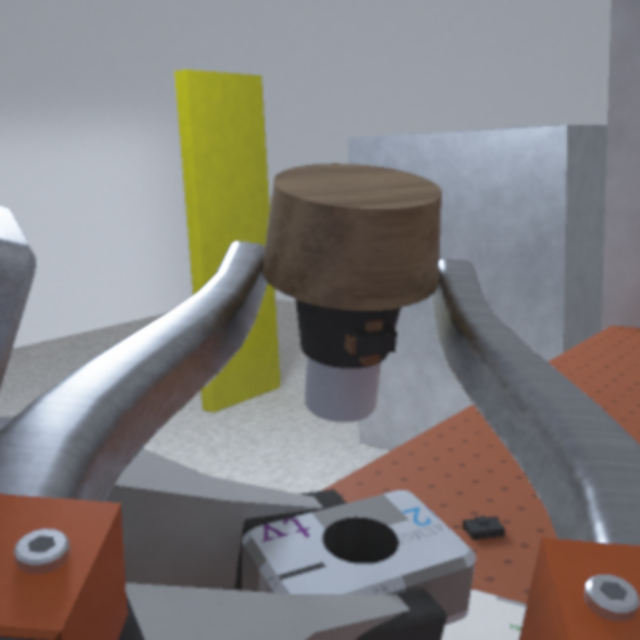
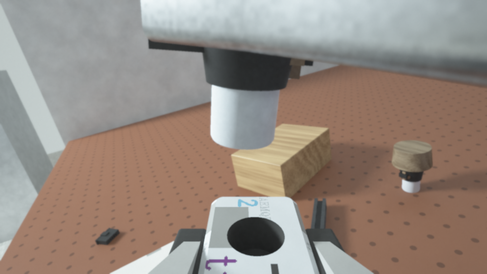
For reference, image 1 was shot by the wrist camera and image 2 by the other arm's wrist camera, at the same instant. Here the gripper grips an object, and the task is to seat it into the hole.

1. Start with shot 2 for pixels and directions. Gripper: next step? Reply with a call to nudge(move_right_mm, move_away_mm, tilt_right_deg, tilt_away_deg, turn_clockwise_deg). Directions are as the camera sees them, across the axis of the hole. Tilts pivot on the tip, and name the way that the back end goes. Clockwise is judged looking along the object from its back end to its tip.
nudge(3.7, 5.0, -4, 1, 0)
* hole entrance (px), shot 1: (360, 539)
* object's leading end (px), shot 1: (340, 404)
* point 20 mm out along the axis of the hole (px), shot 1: (366, 460)
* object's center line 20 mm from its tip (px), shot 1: (347, 315)
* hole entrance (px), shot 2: (255, 234)
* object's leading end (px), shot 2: (242, 137)
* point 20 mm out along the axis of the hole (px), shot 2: (256, 173)
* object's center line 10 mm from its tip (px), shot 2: (245, 95)
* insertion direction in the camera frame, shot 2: [0.00, 0.94, 0.34]
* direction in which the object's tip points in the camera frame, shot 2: [-0.07, 0.93, 0.36]
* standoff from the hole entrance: 32 mm
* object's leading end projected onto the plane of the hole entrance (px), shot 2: (242, 246)
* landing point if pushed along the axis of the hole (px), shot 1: (332, 535)
